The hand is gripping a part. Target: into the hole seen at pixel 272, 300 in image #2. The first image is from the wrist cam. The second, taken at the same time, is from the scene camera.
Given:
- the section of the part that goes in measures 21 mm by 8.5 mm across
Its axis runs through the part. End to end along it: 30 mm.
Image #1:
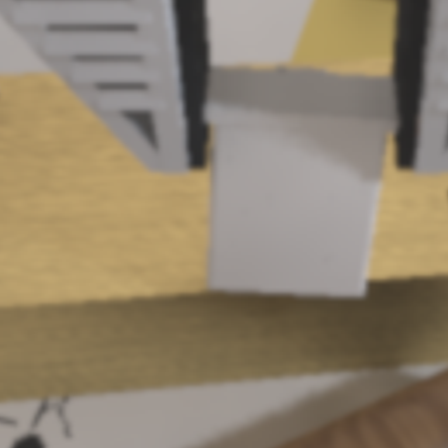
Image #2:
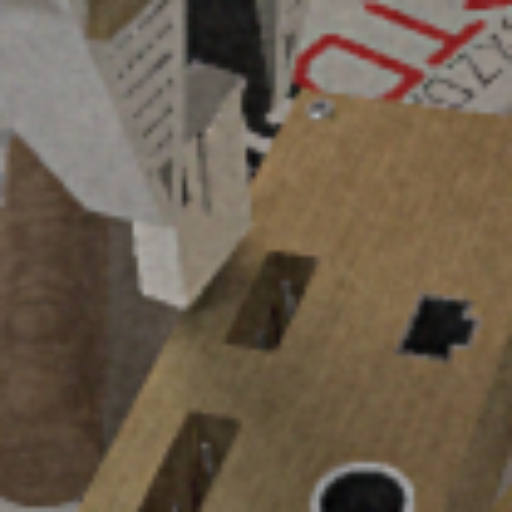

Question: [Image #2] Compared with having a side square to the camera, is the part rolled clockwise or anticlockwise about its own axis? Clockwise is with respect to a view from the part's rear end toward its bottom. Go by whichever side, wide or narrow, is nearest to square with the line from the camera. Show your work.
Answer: Across its bottom, its midline runs from (174, 250) to (221, 267)
Square to the camera, that would run from (170, 262) to (224, 255)
So it's rolled about 35° clockwise
Answer: Clockwise
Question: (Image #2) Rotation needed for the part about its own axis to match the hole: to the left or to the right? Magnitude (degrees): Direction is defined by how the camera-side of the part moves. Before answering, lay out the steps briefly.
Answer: Across its bottom, its midline runs from (174, 250) to (221, 267)
Matched to the hole, that would run from (172, 253) to (223, 264)
So it's rolled about 9° to the left
Answer: Right, 9 degrees
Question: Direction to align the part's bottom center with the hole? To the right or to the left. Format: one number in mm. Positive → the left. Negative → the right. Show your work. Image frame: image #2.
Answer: Bottom at (197, 258), hole at (272, 300)
Gap along the axis ≈ 3.1 mm
Pushed straight in, it lands at (200, 273)
Its miss has a component of 66.5 px to the left
Scale that way ≈ 6.45 px/mm
Offset = 66.5 / 6.45 = 10.3 mm
Answer: -10.3
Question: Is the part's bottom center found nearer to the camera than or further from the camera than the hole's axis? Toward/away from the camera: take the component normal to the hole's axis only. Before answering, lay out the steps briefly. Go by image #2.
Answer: Image #2: bottom at (197, 258), hole at (272, 300)
Image #1: bottom at (285, 272), hole at (291, 219)
Let g be the gap along the axis, d the offset away from image #2's camera, and s the offset to the right in image #2
s ≈ -10.3 mm
In image #2 it looks 8.1 mm out along the axis: 0.74 g + 0.68 d + 0.01 s = 8.1
In image #1 it looks -7.3 mm out along the axis: 0.71 g - 0.45 d + 0.54 s = -7.3
Solving: g = 3.1 mm, d = 8.7 mm
Answer: Further
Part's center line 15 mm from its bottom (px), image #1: (293, 187)
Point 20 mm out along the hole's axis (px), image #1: (301, 113)
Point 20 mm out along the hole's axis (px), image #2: (256, 201)
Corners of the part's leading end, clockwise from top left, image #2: (208, 209), (254, 224), (187, 311), (139, 294)
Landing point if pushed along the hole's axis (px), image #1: (283, 287)
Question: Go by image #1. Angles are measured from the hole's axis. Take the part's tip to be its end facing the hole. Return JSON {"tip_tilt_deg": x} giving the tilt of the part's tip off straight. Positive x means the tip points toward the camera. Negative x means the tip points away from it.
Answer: {"tip_tilt_deg": 3}
